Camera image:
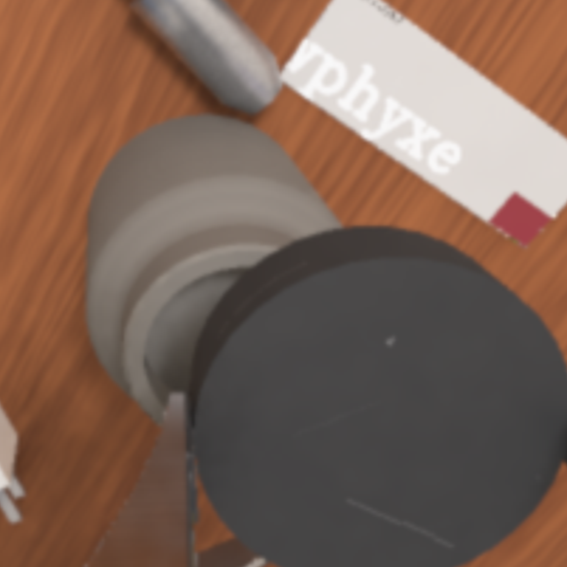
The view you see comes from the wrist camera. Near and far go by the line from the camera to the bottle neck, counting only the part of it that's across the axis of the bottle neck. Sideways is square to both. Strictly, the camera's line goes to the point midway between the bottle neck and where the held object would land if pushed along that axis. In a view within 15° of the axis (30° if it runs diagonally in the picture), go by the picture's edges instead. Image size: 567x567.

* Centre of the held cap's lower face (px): (354, 384)
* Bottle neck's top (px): (239, 354)
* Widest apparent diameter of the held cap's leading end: 338 px
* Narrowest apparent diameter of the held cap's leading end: 292 px
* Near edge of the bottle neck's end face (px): (197, 261)
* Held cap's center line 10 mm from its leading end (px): (369, 413)
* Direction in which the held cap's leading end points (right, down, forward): [0.04, -0.36, 0.93]
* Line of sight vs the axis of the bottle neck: 31°
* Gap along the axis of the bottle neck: 32.6 mm
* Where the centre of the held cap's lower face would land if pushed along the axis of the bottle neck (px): (307, 297)
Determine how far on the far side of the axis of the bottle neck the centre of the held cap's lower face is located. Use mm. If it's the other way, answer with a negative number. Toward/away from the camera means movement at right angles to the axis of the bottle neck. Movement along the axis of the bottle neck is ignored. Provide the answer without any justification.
-6.5
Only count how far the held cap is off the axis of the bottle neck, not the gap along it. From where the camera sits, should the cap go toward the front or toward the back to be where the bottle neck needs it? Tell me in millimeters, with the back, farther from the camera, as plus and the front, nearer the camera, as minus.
+6.5 mm
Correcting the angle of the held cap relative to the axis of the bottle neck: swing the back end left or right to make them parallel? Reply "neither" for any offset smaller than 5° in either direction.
neither
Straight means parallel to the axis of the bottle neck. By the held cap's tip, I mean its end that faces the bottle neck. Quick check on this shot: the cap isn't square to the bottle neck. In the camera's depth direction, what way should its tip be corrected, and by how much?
Toward the camera, 7°
